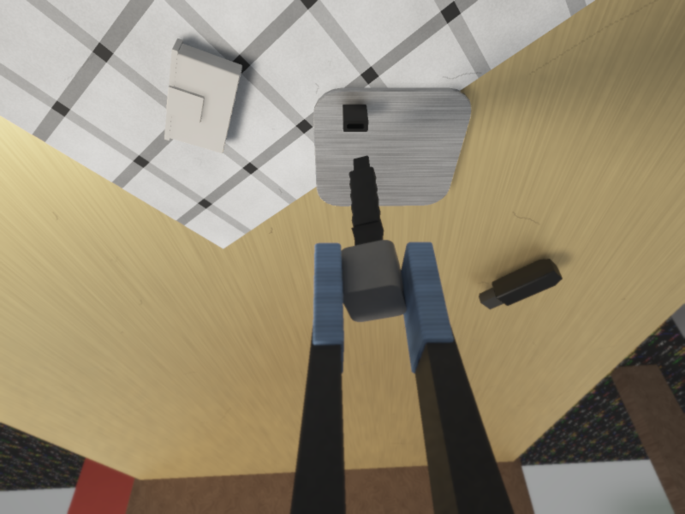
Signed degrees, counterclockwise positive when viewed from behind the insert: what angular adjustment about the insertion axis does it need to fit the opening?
-17
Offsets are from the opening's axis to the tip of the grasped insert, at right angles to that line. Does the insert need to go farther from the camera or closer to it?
Closer to the camera, by 8 mm.
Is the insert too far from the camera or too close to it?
Too far from the camera, by 8 mm.
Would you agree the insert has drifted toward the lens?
No
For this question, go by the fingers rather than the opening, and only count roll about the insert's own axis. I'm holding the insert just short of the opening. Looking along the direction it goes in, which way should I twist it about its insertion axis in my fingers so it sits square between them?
Clockwise
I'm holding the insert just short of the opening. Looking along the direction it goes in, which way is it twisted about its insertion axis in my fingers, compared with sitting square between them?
Counterclockwise
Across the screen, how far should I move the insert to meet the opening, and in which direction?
1 mm to the left
